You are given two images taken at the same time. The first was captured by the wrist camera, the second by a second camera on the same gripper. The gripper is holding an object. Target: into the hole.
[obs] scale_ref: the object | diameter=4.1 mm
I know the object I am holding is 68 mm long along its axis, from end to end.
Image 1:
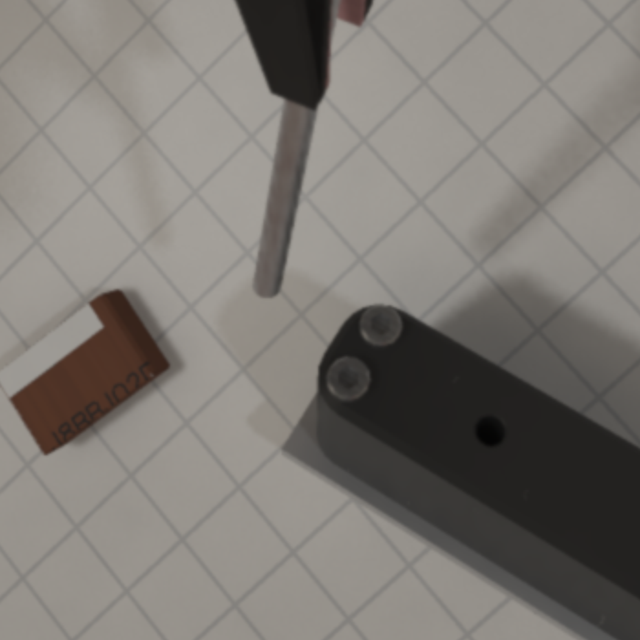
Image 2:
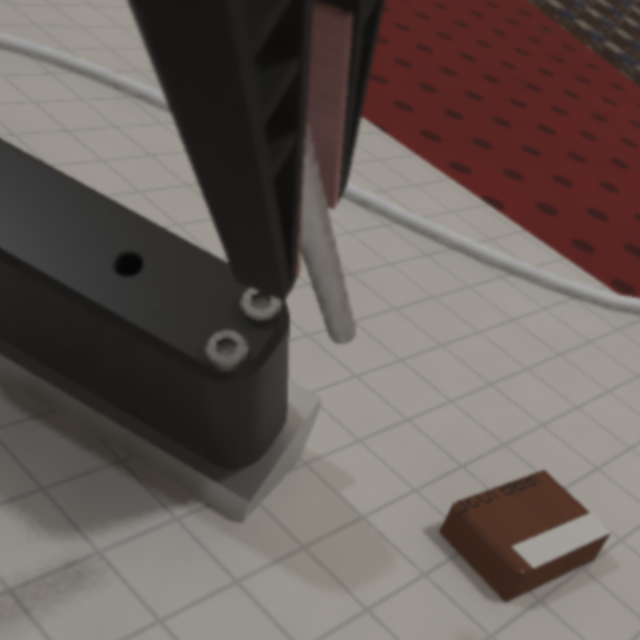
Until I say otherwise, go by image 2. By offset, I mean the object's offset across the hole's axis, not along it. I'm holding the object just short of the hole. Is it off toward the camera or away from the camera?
It's off toward the camera.

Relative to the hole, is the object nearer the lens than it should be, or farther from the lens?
Nearer

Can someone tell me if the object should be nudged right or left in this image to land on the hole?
It should be nudged left.

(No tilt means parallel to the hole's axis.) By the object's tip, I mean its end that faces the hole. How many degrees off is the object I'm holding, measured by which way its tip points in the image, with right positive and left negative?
9°

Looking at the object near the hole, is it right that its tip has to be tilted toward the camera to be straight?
Yes

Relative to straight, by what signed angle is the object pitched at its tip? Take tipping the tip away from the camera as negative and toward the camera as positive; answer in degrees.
-12°
